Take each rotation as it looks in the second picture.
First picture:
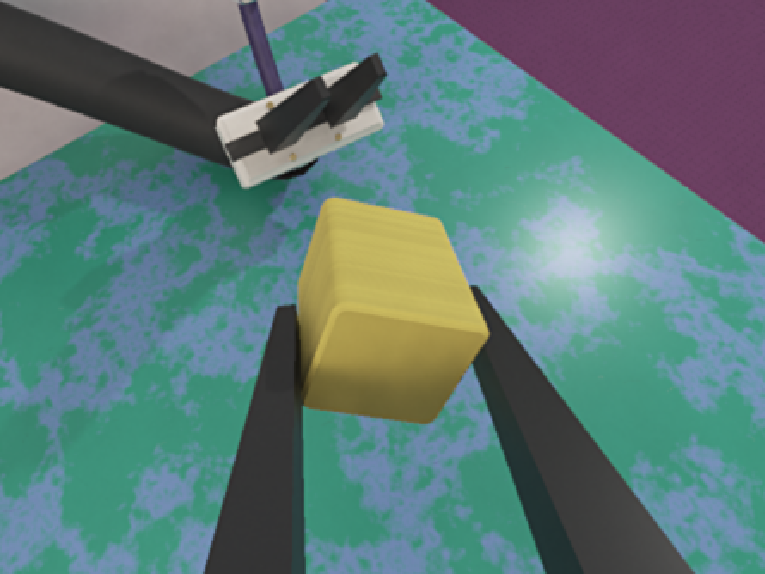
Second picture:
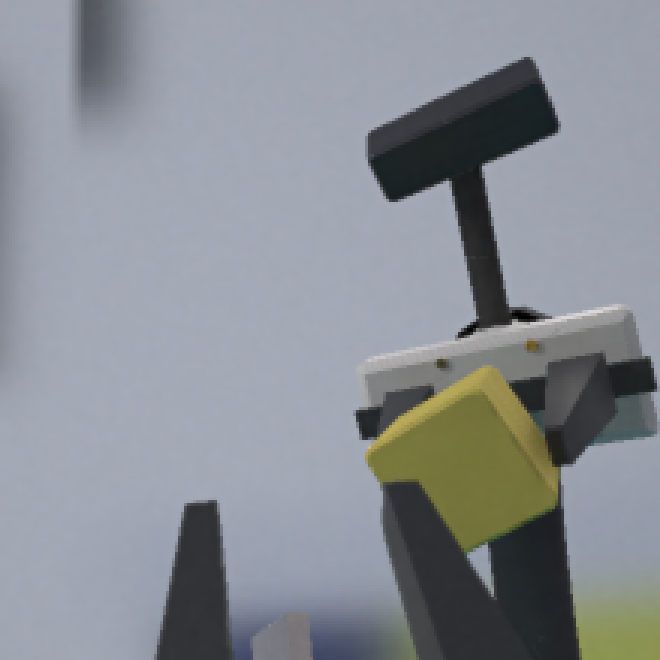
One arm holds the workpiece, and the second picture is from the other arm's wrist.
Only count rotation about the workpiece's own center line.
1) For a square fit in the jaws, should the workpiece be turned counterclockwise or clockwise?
clockwise
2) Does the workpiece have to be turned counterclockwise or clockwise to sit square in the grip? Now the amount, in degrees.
clockwise, 21.0 deg
